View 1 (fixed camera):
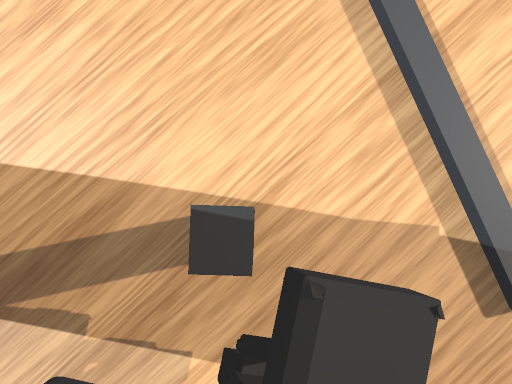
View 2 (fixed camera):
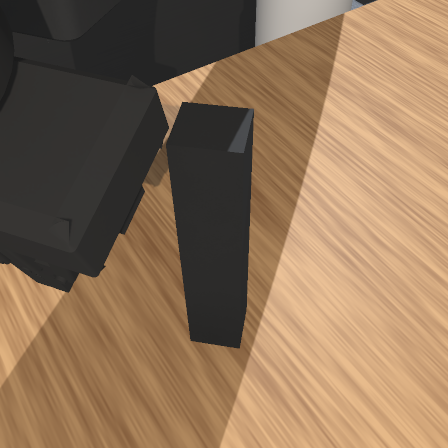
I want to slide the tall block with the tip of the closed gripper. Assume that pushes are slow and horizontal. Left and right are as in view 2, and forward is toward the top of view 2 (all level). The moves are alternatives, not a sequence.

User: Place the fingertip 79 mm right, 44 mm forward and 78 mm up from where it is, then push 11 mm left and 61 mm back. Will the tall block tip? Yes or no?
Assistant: Yes

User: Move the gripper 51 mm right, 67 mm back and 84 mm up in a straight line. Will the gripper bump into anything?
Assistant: No
